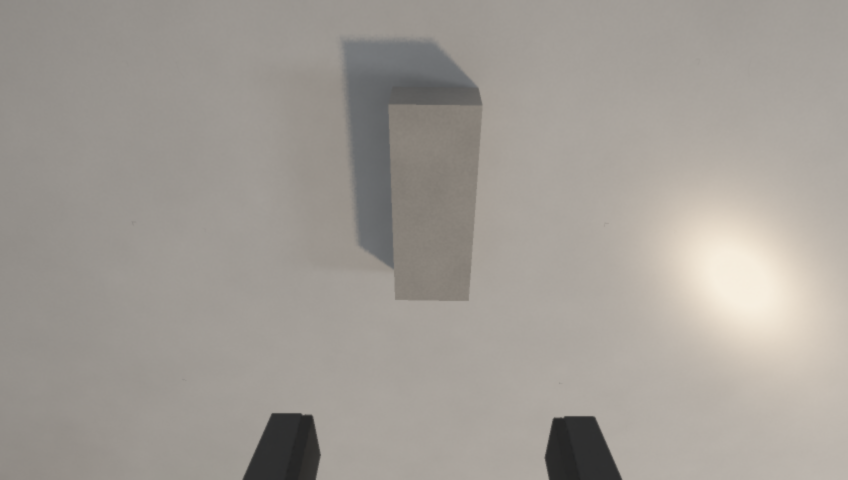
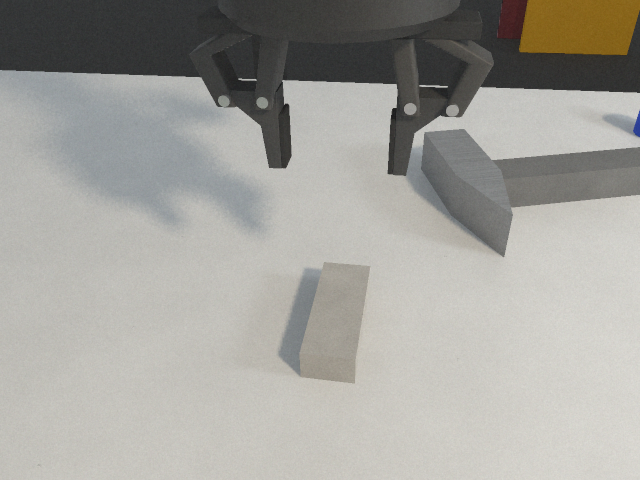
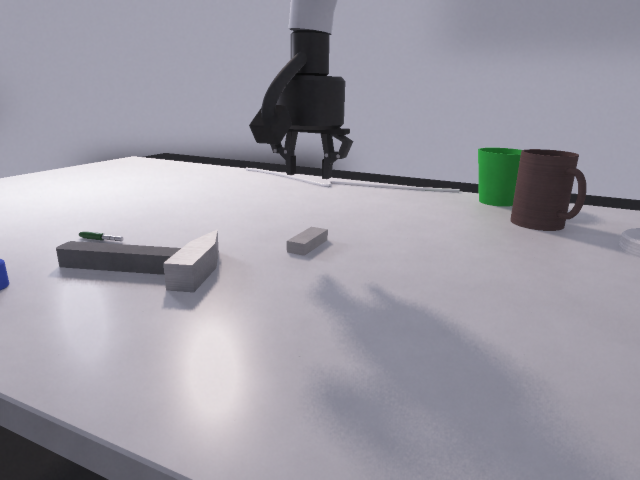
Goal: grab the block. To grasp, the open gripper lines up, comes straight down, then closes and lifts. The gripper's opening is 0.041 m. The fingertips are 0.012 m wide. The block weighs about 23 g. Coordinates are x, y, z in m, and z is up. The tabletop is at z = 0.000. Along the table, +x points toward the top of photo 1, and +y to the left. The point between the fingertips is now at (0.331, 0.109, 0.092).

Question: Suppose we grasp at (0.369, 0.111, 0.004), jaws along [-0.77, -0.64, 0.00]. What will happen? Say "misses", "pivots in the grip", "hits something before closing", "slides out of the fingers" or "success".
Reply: hits something before closing
